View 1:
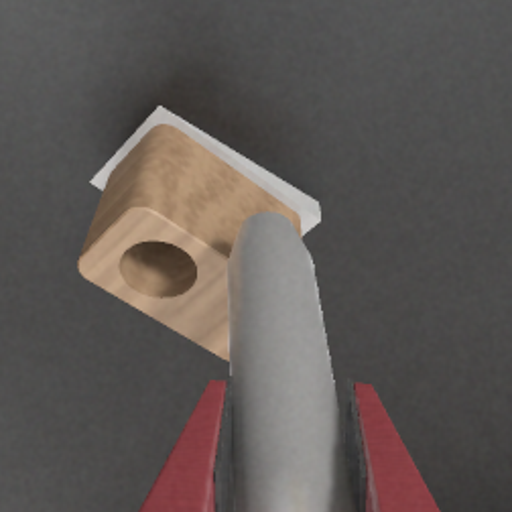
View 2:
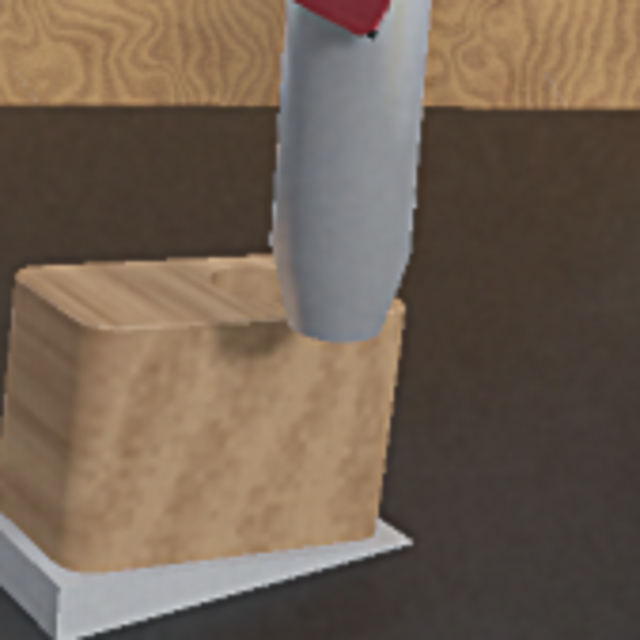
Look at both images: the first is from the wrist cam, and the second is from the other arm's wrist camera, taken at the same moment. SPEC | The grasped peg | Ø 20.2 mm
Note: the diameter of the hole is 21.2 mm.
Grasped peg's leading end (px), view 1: [266, 233]
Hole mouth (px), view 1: [158, 270]
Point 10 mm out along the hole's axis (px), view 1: [152, 297]
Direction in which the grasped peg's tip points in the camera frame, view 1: [-0.05, -0.58, 0.81]
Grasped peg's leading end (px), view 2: [334, 324]
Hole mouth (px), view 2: [273, 285]
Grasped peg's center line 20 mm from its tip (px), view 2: [344, 196]
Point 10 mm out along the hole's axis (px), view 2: [280, 226]
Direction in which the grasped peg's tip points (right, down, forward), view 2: [-0.03, 0.96, 0.29]
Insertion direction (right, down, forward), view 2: [-0.09, 0.97, 0.21]
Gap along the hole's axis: 4.4 mm
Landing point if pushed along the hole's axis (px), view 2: [331, 352]
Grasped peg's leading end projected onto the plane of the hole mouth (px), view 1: [266, 221]
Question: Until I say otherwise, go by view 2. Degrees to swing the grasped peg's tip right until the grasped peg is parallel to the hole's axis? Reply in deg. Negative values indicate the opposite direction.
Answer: -3
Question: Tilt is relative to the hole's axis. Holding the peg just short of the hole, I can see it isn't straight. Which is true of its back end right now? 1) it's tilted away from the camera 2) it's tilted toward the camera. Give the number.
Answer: 2
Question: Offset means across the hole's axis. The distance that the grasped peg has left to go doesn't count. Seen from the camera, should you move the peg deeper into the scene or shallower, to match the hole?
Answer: Deeper
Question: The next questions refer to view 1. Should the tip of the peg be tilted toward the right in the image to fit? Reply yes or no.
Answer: yes
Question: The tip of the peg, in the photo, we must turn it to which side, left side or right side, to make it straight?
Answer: right
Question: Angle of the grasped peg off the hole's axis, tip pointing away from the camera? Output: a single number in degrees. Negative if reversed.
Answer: -1
